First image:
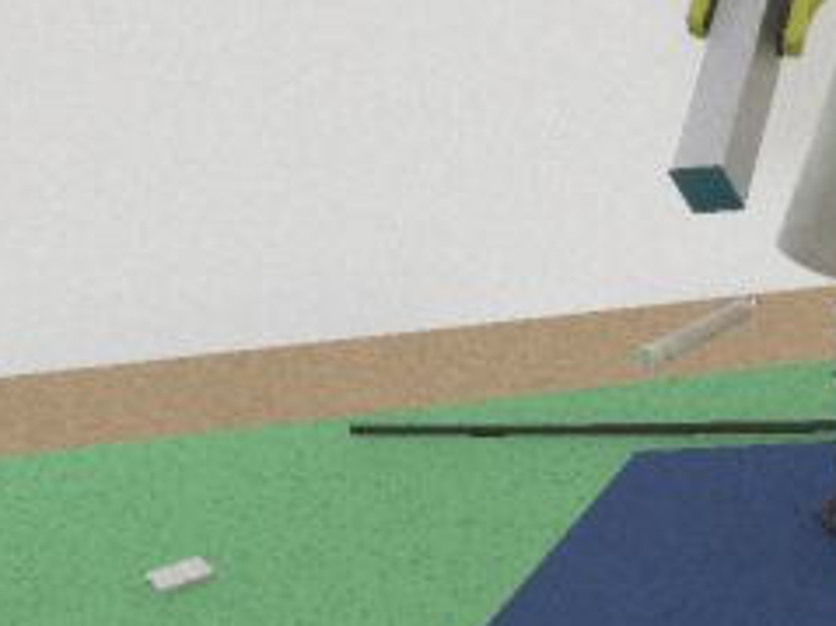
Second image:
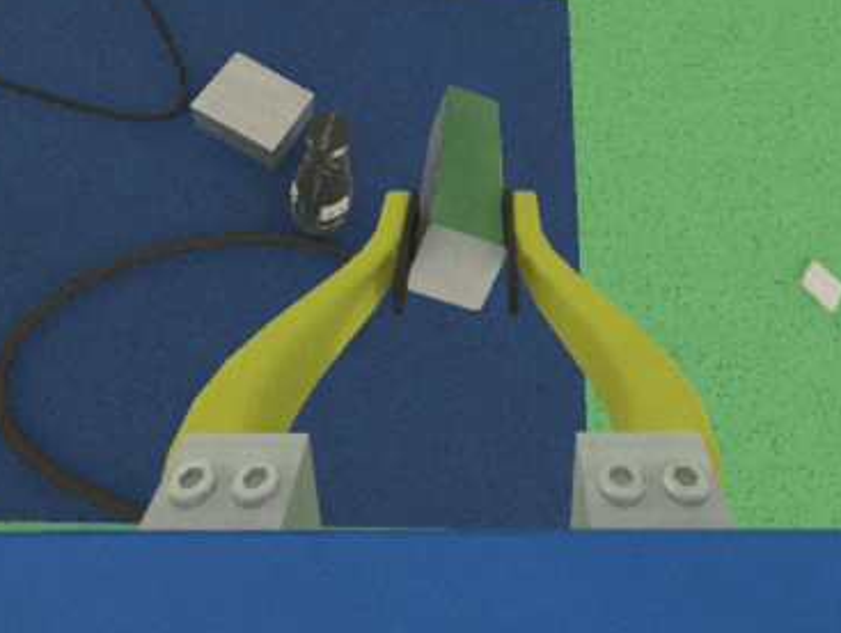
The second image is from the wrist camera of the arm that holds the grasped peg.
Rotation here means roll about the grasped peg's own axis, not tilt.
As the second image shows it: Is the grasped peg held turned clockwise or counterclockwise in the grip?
clockwise

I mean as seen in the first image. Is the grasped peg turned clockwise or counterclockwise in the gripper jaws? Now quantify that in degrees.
counterclockwise, 21°

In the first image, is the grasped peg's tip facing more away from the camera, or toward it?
toward

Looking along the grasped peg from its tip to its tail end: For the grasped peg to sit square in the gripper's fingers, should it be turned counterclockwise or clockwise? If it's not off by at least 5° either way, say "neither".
clockwise

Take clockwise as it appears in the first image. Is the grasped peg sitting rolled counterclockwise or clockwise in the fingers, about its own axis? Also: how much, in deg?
counterclockwise, 21°
